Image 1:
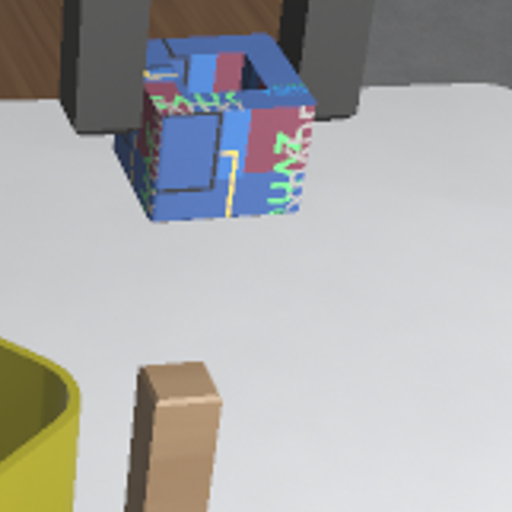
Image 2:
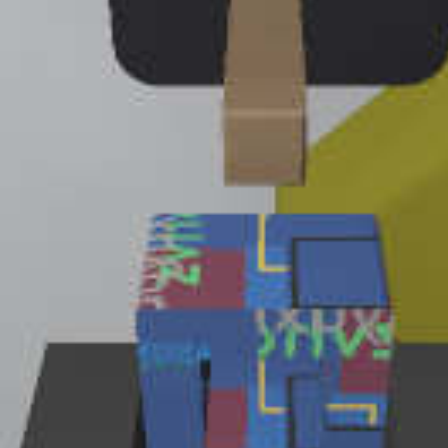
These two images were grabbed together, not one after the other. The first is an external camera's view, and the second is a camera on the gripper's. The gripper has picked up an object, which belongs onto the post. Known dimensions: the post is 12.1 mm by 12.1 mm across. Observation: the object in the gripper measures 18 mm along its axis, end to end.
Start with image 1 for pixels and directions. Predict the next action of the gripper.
It's lined up and straight, so push it straight on.
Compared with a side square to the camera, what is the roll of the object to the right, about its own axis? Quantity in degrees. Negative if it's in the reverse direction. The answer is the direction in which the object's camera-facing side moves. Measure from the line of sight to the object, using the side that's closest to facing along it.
+19
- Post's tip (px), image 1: [180, 380]
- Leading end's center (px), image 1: [204, 179]
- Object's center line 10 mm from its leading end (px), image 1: [211, 121]
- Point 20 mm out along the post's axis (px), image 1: [192, 280]
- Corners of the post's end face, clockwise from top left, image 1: [143, 365], [201, 360], [217, 394], [159, 400]
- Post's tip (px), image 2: [265, 151]
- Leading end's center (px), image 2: [265, 304]
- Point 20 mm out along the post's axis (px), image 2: [265, 222]
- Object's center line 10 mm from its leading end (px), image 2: [264, 358]
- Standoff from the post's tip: 38.5 mm
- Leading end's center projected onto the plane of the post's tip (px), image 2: [265, 150]
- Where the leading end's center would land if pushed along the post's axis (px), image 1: [180, 380]
